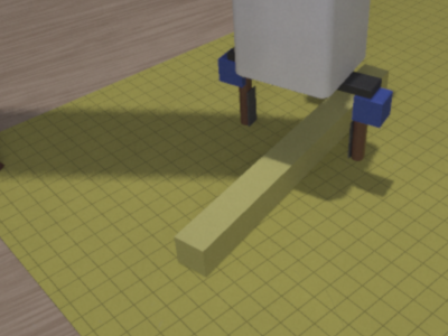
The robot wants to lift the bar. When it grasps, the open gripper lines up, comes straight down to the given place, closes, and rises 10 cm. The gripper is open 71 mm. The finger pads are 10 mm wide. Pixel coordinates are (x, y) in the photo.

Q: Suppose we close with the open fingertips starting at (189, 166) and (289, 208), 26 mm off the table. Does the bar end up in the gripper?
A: No
